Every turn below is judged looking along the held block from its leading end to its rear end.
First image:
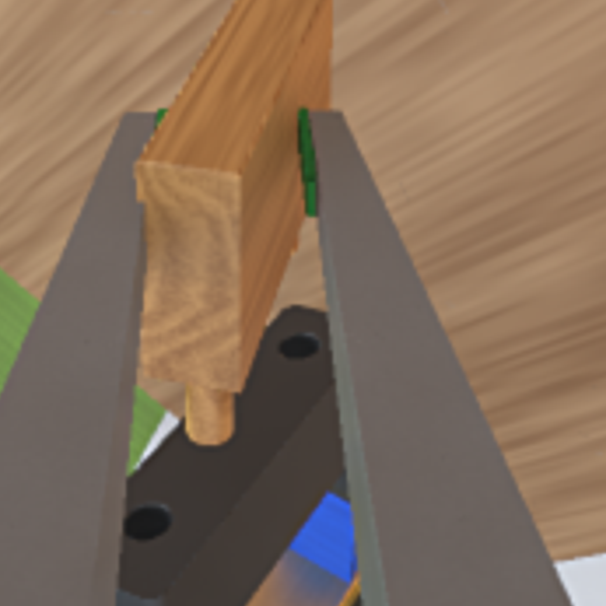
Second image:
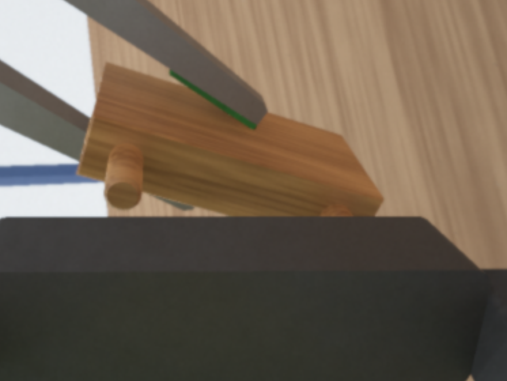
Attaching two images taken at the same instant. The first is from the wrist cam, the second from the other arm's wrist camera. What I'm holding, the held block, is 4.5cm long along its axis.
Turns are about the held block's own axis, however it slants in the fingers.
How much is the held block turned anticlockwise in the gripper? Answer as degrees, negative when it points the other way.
+15

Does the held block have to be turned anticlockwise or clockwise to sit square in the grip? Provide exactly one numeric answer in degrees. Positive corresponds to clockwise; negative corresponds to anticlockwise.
+15
